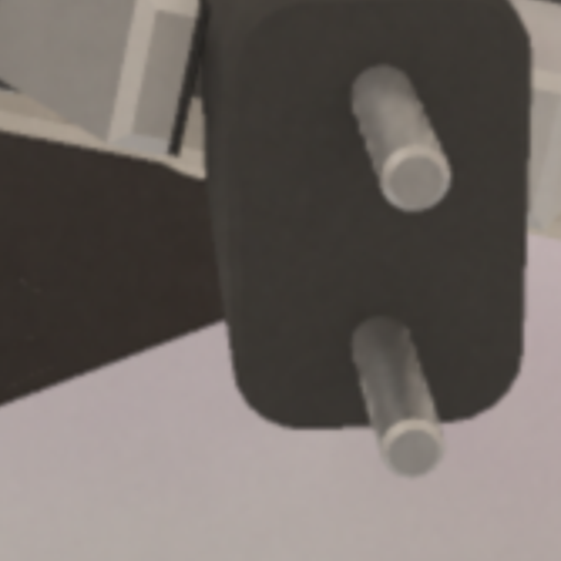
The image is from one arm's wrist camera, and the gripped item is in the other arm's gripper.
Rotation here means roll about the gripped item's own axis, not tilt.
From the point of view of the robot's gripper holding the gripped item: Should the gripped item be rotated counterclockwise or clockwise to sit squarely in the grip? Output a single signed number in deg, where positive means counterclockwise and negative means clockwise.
14

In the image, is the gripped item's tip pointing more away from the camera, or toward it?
toward

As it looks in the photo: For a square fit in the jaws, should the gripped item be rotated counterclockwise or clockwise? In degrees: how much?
clockwise, 14 deg

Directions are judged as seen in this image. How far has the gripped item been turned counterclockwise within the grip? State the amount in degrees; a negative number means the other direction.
14

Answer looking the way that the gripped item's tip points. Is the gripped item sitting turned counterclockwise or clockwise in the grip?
clockwise
